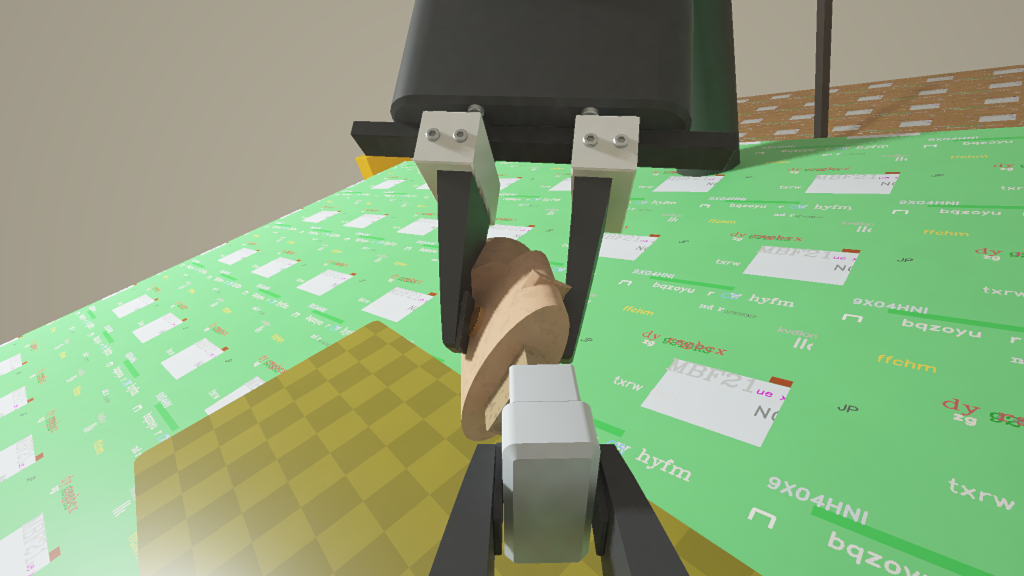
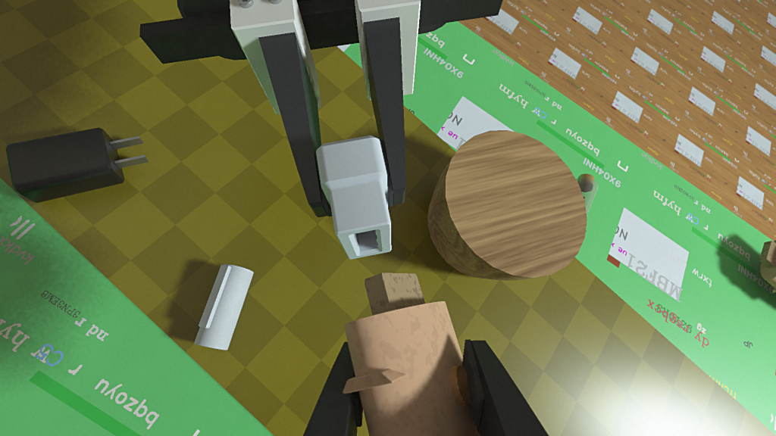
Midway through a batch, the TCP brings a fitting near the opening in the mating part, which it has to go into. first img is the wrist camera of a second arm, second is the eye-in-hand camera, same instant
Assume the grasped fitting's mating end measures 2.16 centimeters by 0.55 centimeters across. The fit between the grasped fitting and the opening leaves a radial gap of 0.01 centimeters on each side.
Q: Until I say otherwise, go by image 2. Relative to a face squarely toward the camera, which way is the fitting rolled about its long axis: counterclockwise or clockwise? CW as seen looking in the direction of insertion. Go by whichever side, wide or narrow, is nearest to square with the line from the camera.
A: counterclockwise

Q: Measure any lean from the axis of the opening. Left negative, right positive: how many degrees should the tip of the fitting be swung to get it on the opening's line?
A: 4°

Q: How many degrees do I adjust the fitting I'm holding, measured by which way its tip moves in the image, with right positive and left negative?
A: 4°

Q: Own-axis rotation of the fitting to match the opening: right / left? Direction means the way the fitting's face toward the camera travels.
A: right

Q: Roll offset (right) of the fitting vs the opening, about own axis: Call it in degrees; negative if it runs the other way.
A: -29

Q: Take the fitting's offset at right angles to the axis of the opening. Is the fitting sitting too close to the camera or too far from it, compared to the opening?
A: Too far

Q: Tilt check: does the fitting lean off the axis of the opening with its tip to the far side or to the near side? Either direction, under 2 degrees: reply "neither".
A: neither

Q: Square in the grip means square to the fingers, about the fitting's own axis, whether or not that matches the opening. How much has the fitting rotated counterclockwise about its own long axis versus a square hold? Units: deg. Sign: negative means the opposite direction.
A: 28

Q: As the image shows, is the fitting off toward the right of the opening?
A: Yes

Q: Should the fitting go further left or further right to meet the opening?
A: left
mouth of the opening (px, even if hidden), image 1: (540, 416)
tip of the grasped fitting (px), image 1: (516, 405)
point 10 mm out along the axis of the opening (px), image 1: (537, 385)
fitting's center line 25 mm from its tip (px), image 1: (507, 344)
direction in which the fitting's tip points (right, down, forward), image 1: [0.09, 0.49, -0.87]
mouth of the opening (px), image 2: (367, 244)
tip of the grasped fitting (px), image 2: (391, 276)
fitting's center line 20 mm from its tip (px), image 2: (412, 350)
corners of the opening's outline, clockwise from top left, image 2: (352, 235), (376, 230), (379, 251), (360, 255)
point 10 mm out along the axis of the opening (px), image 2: (374, 280)
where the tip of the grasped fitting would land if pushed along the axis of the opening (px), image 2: (385, 245)
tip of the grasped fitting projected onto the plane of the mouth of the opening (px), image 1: (517, 433)

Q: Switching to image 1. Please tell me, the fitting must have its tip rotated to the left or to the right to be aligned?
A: To the left.
